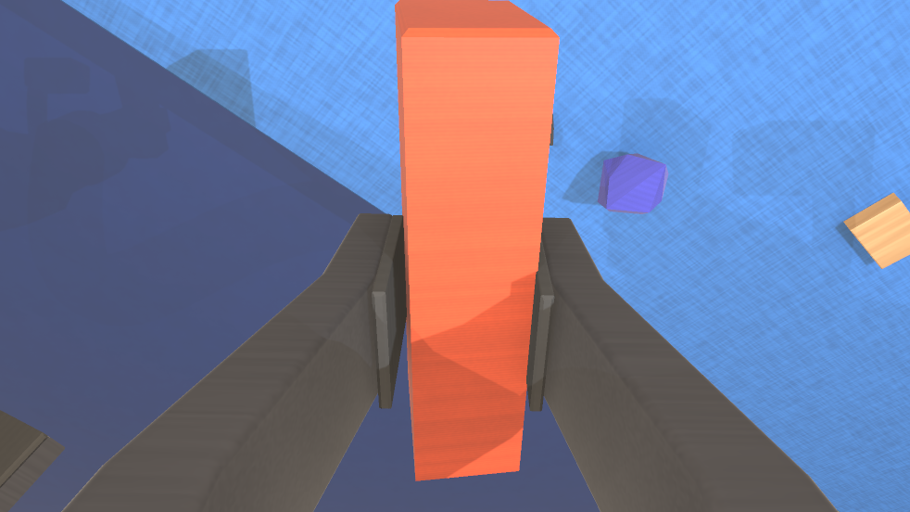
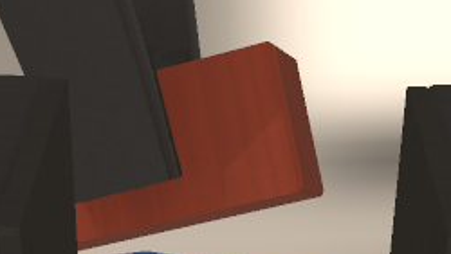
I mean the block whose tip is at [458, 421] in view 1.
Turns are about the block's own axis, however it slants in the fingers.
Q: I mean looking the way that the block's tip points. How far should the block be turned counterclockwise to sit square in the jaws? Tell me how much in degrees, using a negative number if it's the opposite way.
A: -8.0
